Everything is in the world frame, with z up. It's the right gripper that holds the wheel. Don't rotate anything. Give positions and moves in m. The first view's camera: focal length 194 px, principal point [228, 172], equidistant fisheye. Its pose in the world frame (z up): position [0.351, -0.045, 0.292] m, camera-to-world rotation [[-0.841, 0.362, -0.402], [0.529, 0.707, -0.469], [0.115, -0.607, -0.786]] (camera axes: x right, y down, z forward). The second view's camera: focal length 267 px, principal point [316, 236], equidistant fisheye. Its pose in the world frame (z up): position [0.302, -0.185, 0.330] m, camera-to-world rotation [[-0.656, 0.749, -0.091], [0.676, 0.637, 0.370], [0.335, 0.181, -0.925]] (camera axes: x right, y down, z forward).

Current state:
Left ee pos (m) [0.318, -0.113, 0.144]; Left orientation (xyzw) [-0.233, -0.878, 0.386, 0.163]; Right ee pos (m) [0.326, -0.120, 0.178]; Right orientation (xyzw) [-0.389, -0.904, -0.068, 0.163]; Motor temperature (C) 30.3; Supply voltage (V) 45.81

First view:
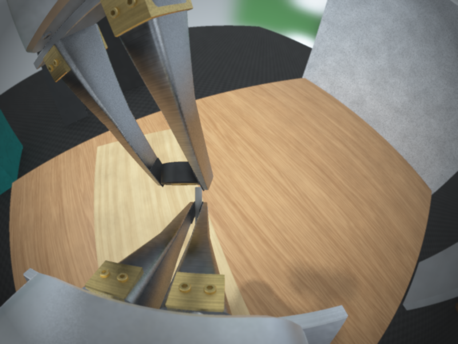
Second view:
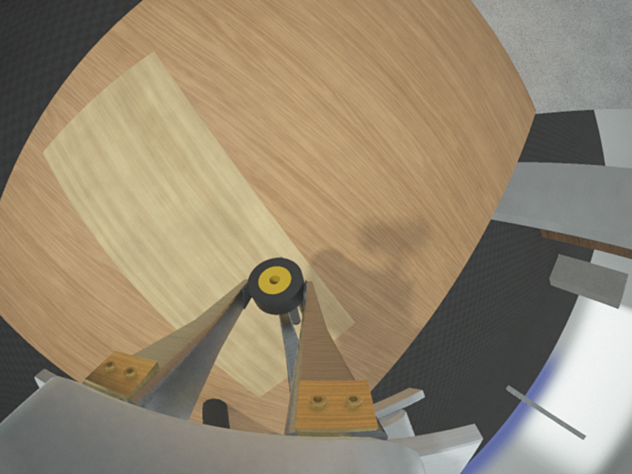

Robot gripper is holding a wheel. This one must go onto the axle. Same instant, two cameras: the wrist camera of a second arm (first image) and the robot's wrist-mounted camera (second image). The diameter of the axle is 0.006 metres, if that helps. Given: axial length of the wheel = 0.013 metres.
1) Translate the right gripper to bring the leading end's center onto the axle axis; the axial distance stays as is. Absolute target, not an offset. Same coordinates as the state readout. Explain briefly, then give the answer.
Now at [0.326, -0.120, 0.178]
Move by [-0.015, -0.008, -0.021]
x: 0.326 - 0.015 = 0.311
y: -0.120 - 0.008 = -0.128
z: 0.178 - 0.021 = 0.157
So: [0.311, -0.128, 0.157]

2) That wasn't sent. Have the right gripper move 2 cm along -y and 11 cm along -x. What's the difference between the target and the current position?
[-0.110, -0.020, 0.000]
